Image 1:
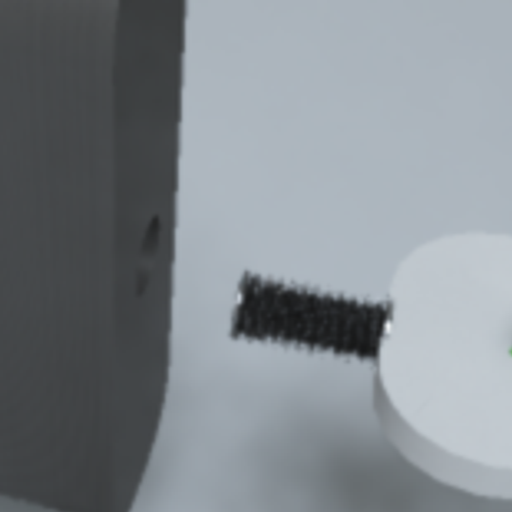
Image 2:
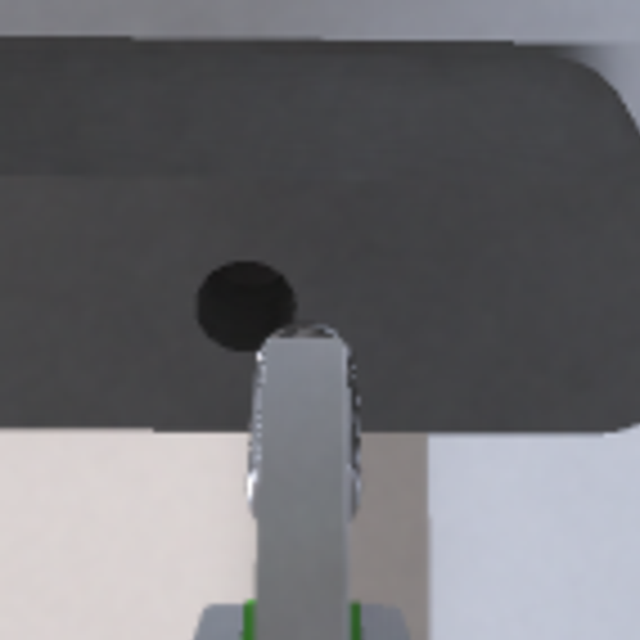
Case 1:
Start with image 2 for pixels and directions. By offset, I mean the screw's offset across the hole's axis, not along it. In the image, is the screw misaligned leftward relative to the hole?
No
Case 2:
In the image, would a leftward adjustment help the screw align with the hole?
Yes
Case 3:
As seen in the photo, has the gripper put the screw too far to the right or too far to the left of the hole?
It has put it too far to the right.
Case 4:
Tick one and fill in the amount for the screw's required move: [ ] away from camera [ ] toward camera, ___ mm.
Away from camera, 1.3 mm
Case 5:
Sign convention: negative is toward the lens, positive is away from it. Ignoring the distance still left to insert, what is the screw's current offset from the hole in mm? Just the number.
-1.3
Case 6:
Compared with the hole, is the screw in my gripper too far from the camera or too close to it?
It's too close to the camera.
